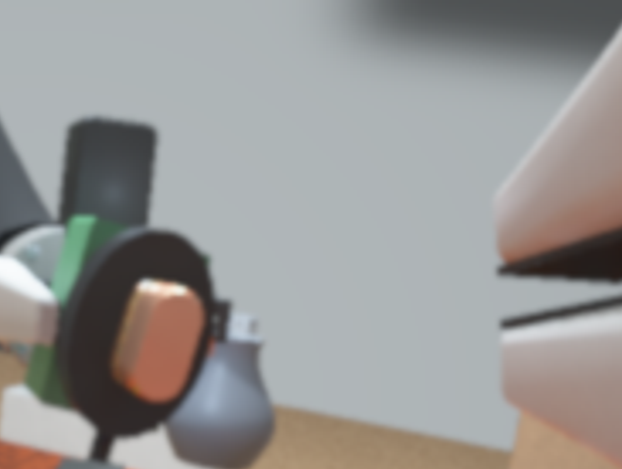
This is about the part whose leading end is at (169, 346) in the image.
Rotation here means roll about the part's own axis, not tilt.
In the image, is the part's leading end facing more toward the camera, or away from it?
toward

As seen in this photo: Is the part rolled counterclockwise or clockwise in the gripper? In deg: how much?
10.6° clockwise
